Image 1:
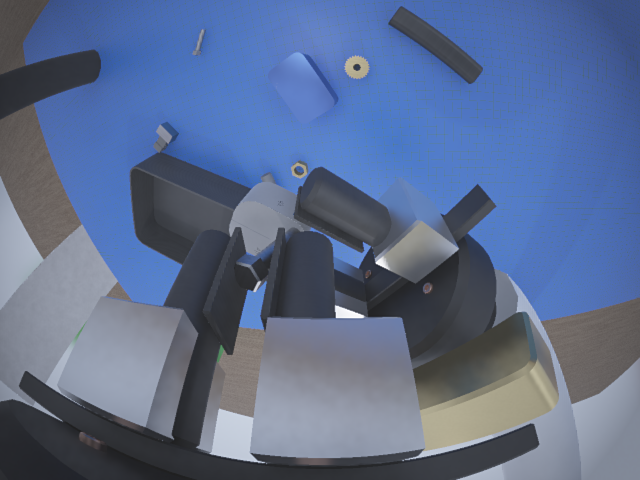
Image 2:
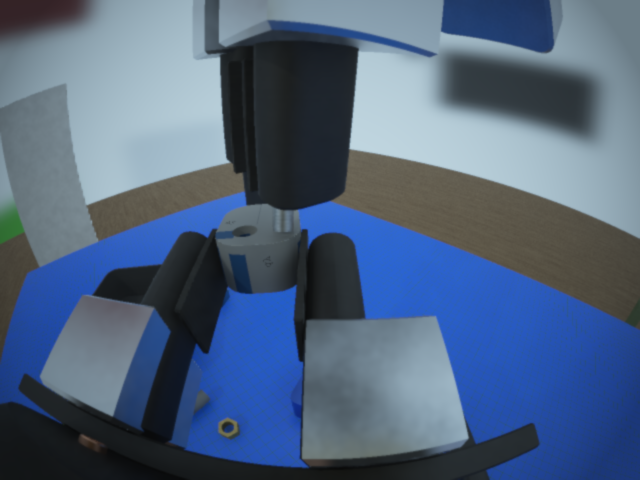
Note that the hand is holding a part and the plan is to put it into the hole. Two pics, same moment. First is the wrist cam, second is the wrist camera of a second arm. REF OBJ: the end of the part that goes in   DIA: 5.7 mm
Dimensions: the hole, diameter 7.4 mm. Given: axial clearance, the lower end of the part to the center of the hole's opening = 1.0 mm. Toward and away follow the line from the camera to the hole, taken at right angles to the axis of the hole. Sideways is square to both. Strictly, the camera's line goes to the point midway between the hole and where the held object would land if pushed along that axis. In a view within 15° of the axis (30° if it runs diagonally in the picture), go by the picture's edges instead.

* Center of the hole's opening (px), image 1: (277, 249)
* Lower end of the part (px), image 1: (294, 235)
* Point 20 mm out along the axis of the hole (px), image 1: (259, 287)
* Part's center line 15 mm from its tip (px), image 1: (272, 253)
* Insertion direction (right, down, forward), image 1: [0.17, -0.59, 0.79]
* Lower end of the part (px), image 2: (283, 230)
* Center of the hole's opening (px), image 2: (244, 231)
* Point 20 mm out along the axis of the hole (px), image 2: (235, 161)
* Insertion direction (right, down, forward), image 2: [0.01, 0.88, 0.47]
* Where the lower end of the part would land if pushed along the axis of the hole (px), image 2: (283, 233)
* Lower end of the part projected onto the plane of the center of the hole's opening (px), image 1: (295, 233)
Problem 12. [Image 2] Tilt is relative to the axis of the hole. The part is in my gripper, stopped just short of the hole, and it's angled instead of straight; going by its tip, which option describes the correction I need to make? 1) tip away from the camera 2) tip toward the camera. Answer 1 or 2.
1
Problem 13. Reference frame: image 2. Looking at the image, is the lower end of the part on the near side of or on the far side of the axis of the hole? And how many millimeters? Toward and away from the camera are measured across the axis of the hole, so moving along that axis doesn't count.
Near side, 4 mm
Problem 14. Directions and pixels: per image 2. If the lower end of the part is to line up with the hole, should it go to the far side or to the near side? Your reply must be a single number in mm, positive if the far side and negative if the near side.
4
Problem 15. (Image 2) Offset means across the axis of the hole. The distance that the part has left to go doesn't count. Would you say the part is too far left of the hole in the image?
No
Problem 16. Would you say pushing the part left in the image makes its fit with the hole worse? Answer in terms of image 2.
No
